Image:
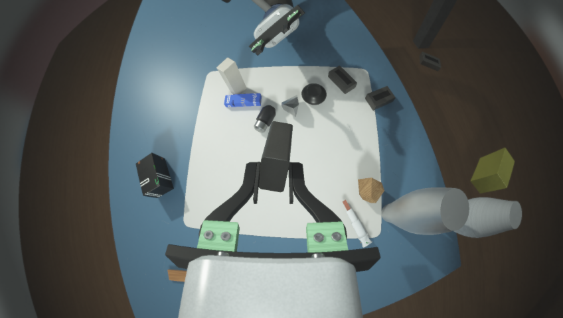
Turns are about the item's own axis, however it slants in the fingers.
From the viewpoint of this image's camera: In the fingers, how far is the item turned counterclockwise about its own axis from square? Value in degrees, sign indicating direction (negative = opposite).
-7.5
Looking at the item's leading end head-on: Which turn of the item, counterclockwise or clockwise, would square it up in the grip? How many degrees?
7.5 degrees clockwise
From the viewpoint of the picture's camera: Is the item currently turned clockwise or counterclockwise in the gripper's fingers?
clockwise
